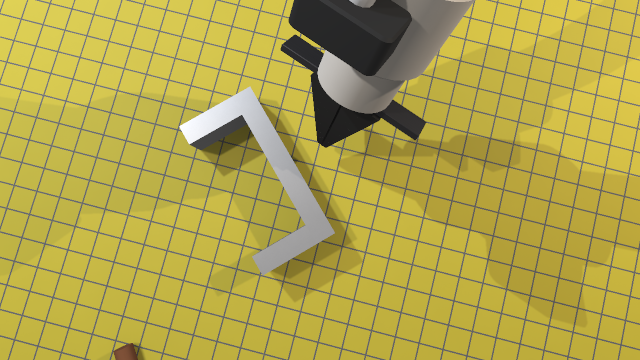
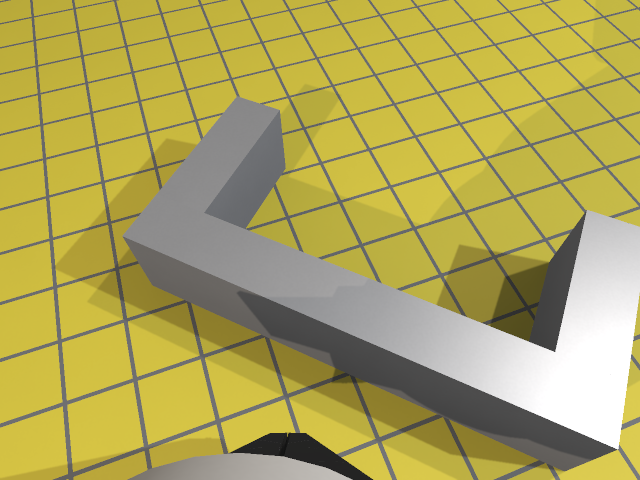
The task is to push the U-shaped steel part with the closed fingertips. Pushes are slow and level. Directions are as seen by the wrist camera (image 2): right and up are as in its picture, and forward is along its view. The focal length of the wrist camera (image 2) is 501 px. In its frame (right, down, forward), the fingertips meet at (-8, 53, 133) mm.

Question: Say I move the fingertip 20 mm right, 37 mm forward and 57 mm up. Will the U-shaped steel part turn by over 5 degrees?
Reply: Yes

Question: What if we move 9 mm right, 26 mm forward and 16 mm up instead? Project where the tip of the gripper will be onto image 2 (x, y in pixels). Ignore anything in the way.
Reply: (320, 356)

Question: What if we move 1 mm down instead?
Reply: (288, 444)
